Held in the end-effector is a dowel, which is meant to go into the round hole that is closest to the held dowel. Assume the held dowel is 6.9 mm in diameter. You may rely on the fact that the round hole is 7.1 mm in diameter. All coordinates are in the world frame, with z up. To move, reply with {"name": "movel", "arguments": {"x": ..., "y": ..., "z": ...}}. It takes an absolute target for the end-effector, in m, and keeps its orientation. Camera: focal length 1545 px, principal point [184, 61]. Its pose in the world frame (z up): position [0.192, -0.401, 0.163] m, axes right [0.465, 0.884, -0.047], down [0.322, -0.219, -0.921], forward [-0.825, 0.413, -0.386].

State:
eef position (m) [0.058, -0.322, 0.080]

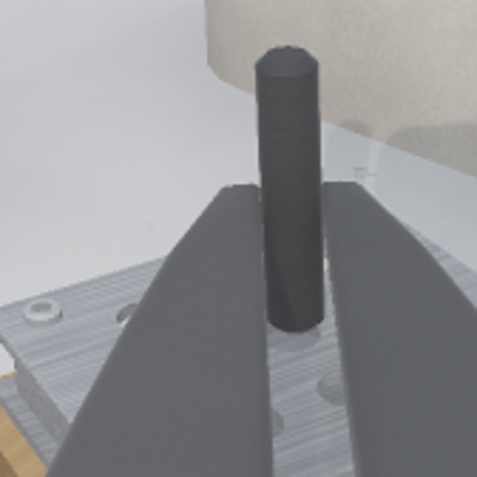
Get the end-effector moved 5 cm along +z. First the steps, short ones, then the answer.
Now at [0.058, -0.322, 0.080]
Move by [0.000, 0.000, 0.050]
x: 0.058 + 0.000 = 0.058
y: -0.322 + 0.000 = -0.322
z: 0.080 + 0.050 = 0.130
Answer: {"name": "movel", "arguments": {"x": 0.058, "y": -0.322, "z": 0.130}}
